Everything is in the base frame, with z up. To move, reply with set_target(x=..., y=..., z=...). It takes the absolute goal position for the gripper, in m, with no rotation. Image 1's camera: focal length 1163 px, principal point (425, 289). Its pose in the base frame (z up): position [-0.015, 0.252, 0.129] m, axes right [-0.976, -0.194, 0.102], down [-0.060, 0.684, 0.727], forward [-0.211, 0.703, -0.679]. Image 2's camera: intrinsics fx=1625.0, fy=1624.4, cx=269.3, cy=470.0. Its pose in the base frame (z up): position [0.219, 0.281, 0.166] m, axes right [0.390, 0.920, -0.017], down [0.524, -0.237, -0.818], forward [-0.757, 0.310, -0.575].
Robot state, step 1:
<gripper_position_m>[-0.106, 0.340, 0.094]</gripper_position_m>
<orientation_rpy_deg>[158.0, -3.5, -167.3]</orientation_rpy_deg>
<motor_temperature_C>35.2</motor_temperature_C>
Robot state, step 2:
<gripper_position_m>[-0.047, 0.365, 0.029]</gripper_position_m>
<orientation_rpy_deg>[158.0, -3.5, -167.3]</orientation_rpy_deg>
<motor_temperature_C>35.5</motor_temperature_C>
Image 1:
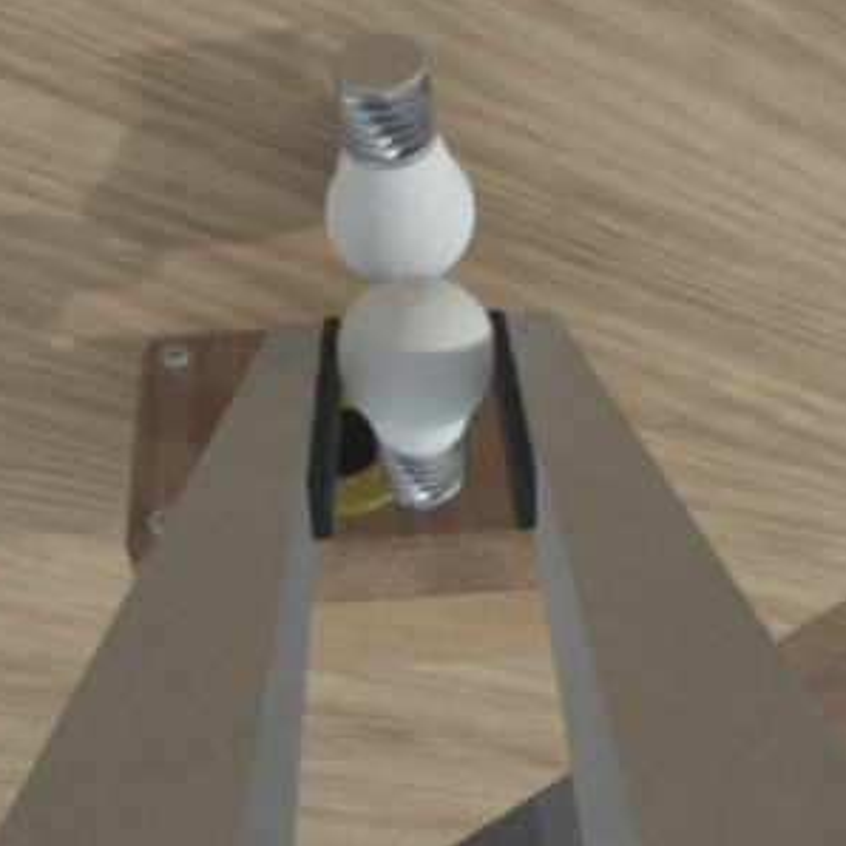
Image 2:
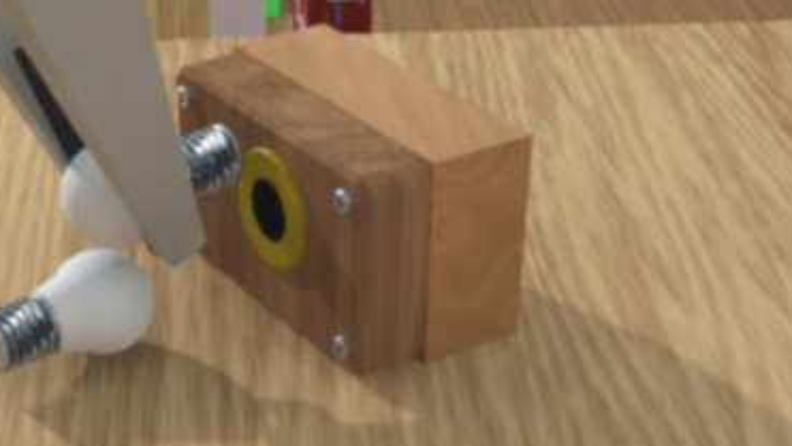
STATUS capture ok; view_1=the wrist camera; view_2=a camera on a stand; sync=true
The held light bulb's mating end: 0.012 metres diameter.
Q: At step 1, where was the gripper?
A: [-0.106, 0.340, 0.094]
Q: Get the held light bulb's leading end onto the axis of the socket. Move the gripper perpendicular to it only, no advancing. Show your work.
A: Now at [-0.047, 0.365, 0.029]
Move by [0.011, 0.002, -0.008]
x: -0.047 + 0.011 = -0.036
y: 0.365 + 0.002 = 0.367
z: 0.029 - 0.008 = 0.021
So: set_target(x=-0.036, y=0.367, z=0.021)
